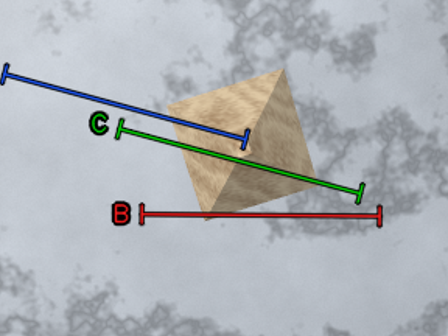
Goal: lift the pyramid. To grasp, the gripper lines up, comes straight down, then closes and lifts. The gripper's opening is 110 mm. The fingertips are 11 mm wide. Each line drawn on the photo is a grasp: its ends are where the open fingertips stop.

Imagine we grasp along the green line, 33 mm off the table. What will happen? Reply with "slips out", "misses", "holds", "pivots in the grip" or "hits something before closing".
slips out
